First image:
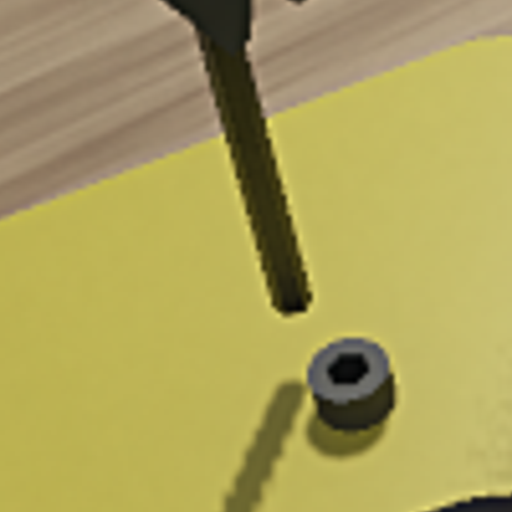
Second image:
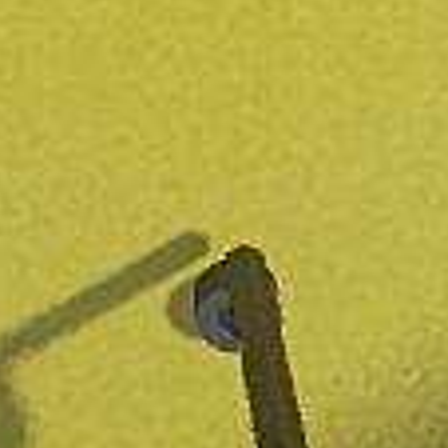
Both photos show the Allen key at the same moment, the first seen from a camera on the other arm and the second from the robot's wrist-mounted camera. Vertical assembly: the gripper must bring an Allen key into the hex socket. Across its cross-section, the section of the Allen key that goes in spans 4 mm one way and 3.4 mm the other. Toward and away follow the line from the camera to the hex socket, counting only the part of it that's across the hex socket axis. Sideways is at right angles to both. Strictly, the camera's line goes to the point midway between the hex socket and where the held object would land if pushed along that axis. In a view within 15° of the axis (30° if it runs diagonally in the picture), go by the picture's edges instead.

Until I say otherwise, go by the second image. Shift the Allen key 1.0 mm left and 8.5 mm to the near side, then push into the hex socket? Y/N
No. That move goes the wrong way. Swing the Allen key's back end 2° left, pivoting on its tip. Twist it 19° clockwise, as seen from its back end. Move the Allen key 1.0 mm left and 8.5 mm to the far side. Then slide it straight in.
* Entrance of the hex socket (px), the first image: [347, 369]
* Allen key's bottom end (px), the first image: [293, 304]
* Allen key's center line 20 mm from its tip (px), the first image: [253, 157]
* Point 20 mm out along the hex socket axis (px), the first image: [307, 231]
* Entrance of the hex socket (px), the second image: [239, 320]
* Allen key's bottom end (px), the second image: [244, 260]
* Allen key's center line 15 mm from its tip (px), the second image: [263, 360]
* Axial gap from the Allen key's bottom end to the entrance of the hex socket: 2.6 mm
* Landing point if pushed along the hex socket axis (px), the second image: [242, 244]
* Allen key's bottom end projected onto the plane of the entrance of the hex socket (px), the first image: [298, 321]
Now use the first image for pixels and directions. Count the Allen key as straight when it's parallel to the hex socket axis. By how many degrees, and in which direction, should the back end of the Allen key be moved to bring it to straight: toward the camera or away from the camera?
3°, toward the camera
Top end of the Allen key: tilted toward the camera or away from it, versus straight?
Away
